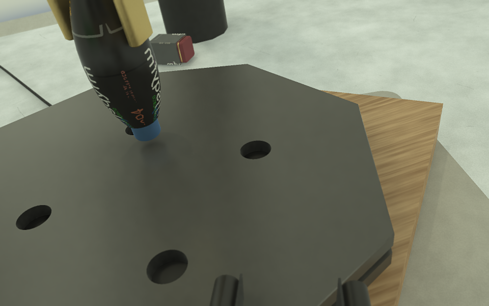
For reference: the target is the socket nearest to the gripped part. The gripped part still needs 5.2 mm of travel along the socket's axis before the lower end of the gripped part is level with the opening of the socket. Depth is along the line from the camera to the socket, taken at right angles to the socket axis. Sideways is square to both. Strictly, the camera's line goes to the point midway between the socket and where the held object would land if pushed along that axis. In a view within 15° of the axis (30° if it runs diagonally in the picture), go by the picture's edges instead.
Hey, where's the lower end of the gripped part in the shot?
(147, 132)

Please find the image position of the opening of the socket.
(138, 127)

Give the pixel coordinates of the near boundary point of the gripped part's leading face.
(150, 140)

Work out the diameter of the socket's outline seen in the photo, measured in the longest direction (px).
28 px

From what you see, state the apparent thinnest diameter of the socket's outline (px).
13 px

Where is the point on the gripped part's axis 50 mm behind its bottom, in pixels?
(117, 55)

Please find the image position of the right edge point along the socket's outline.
(151, 123)

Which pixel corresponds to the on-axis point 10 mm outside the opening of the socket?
(133, 113)

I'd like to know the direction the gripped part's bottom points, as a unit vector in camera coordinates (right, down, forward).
[0.14, 0.72, 0.68]

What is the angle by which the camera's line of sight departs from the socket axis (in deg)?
61.0 degrees

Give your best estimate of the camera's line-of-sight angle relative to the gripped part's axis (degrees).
53.6 degrees

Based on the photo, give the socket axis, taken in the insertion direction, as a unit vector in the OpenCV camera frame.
[0.14, 0.79, 0.59]

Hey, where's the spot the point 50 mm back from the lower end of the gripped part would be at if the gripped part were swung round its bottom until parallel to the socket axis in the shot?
(120, 50)

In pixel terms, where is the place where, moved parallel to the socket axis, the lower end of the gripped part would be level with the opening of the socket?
(150, 140)

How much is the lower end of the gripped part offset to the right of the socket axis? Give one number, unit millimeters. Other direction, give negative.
+4.1

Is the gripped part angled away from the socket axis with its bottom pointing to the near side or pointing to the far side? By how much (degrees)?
far side, 6.4 degrees

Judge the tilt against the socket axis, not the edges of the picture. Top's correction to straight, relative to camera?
6.4° away from the camera.

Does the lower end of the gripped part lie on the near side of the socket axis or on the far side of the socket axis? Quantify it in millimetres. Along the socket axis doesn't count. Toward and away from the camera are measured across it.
near side, 18.3 mm

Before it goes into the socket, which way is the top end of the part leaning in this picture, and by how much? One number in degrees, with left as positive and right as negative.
2.5°

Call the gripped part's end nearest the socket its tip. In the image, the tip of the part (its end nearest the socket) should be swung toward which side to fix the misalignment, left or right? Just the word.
left
